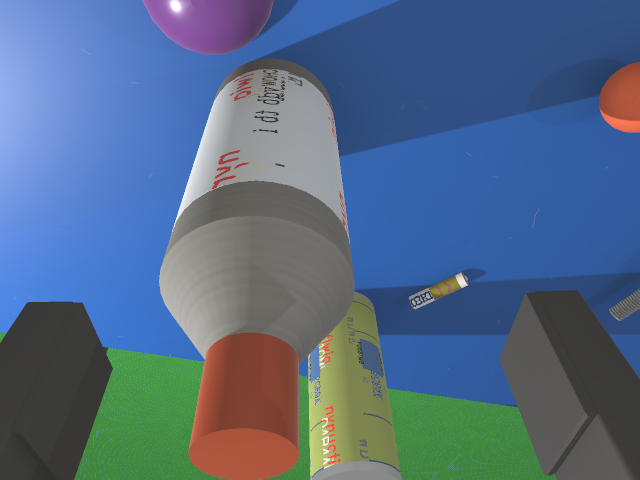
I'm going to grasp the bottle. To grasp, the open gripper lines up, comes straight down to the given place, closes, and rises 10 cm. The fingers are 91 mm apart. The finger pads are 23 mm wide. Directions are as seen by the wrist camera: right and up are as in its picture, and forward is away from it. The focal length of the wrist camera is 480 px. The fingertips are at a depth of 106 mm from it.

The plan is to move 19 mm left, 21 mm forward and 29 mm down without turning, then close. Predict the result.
It's held firmly, and lifts cleanly.

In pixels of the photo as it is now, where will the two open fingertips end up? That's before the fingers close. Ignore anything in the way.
[64, 431] and [410, 421]

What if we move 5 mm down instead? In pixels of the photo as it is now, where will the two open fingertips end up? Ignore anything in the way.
[99, 359] and [510, 348]

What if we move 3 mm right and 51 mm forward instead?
[180, 304] and [457, 298]
